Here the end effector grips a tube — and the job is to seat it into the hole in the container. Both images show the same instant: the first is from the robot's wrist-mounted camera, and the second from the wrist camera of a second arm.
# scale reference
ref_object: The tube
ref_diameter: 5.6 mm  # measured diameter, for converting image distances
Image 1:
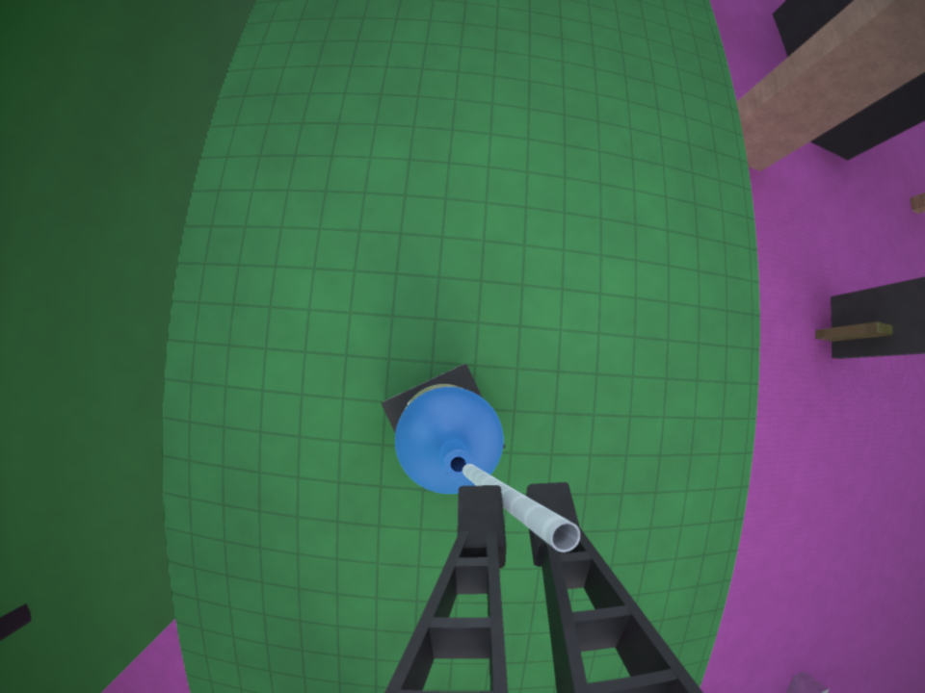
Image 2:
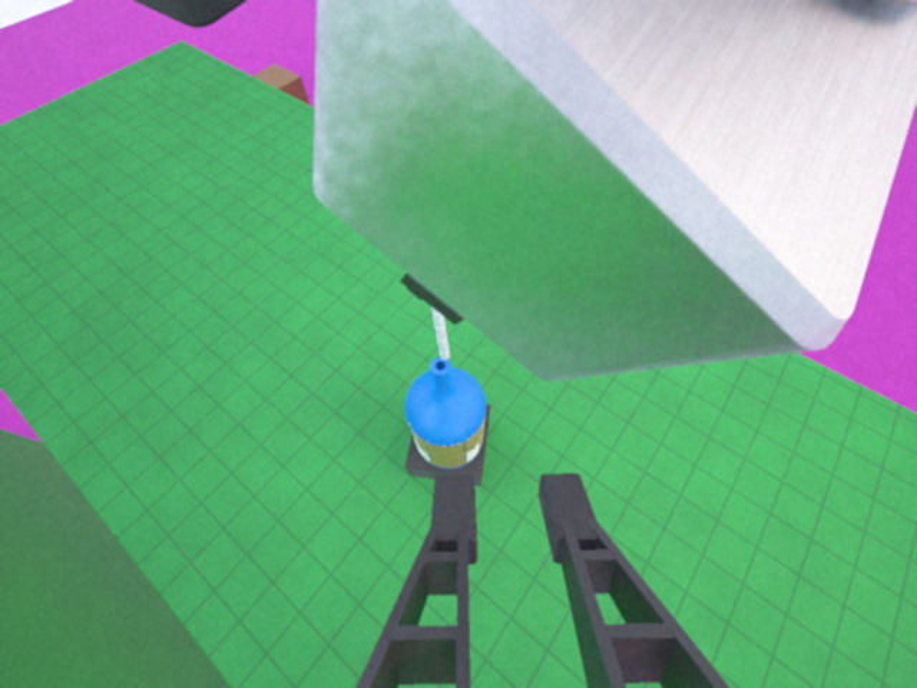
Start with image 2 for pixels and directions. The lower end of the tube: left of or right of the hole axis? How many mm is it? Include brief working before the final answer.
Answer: Leading end at x=444, y=355, hole at x=440, y=365
Gap along the axis ≈ 7.8 mm
Pushed straight in, it lands at x=445, y=361
Its miss has a component of 5.5 px right
Scale that way ≈ 1.6 px/mm
Offset = 5.5 / 1.6 = 3.4 mm
Final answer: 3.4 mm right
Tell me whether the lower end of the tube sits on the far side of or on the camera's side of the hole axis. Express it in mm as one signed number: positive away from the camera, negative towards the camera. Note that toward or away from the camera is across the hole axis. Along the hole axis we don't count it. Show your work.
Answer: Image 2: leading end at x=444, y=355, hole at x=440, y=365
Image 1: leading end at x=469, y=470, hole at x=458, y=464
Let g be the gap along the axis, d the offset away from image 2's camera, and s the offset to the right in image 2
s ≈ 3.4 mm
In image 2 it looks 5.5 mm out along the axis: 0.46 g + 0.89 d - 0.01 s = 5.5
In image 1 it looks 3.3 mm across the axis (right is positive): 0.94 d + 0.35 s = 3.3
Solving: g = 7.7 mm, d = 2.2 mm
Final answer: 2.2
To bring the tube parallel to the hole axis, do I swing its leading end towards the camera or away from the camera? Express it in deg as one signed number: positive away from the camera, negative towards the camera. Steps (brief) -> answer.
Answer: If it were straight, the tube would be seen about 28° from end-on
It's seen about 35° from end-on
Its rear end leans 35 - 28 = 7° away from the camera, so its leading end points towards the camera
Final answer: 7
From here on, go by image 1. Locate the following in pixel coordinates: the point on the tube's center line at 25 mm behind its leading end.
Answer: x=480, y=478
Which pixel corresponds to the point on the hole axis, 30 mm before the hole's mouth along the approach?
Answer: x=464, y=480
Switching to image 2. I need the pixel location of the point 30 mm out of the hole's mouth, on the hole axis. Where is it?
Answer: x=437, y=341
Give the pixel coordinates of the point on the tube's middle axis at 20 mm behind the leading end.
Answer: x=441, y=336
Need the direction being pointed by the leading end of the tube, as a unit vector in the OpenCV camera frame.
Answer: [0.07, 0.58, 0.81]
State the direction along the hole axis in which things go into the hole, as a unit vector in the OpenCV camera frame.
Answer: [0.02, 0.50, 0.87]
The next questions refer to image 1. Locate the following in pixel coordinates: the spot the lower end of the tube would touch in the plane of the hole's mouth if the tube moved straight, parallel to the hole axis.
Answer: x=467, y=466
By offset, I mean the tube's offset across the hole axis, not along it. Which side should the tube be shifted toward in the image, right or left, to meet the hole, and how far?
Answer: Left, 3.9 mm
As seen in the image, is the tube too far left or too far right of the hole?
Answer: Too far right
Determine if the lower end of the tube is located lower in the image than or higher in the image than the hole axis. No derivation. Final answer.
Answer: Lower
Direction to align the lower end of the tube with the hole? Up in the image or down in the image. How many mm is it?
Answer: 1.1 mm up
